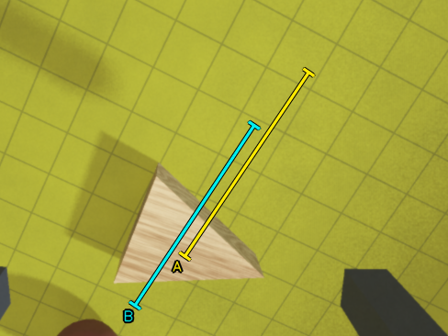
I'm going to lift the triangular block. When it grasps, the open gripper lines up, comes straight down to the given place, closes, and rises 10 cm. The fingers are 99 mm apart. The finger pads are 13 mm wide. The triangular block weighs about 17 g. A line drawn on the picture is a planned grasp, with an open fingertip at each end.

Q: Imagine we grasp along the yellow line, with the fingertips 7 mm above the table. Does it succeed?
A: No
